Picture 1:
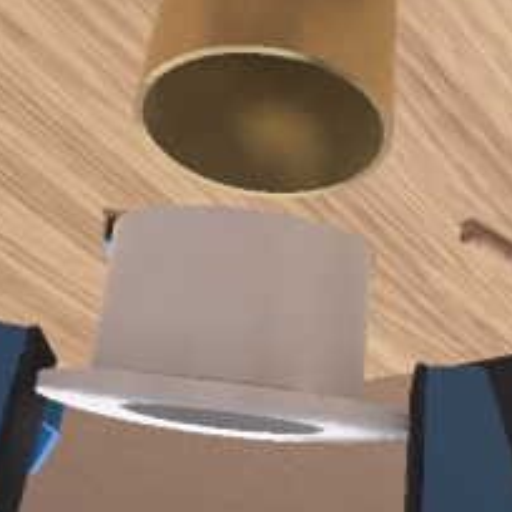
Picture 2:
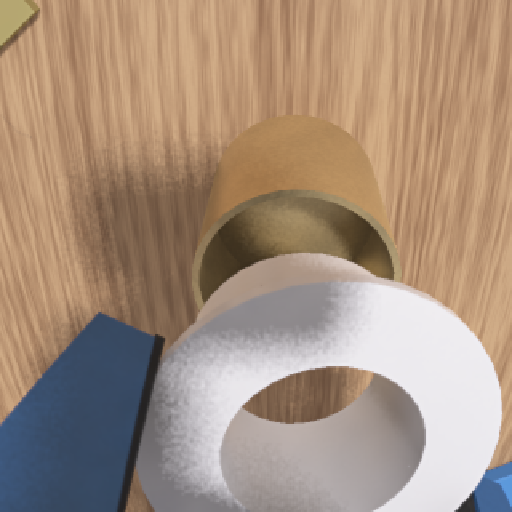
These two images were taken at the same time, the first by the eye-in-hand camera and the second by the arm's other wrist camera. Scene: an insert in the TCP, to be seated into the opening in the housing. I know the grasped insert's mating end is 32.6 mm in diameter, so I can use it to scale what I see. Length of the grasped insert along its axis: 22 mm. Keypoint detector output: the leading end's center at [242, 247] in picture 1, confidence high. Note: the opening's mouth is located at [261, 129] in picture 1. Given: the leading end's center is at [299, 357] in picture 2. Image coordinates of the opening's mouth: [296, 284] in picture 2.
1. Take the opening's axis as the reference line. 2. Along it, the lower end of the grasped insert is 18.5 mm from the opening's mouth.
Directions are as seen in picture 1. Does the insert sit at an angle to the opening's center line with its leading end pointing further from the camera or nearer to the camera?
Nearer
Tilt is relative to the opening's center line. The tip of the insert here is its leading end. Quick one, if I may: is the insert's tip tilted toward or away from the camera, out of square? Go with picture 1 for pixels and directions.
Toward
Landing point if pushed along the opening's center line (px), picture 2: [298, 285]
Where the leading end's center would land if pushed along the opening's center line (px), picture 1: [259, 129]
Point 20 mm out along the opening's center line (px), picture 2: [298, 363]
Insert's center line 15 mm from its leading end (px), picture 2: [315, 417]
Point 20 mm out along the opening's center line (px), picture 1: [243, 257]
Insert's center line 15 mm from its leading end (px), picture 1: [228, 362]
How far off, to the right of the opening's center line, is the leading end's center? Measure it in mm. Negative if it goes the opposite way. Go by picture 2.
+0.2
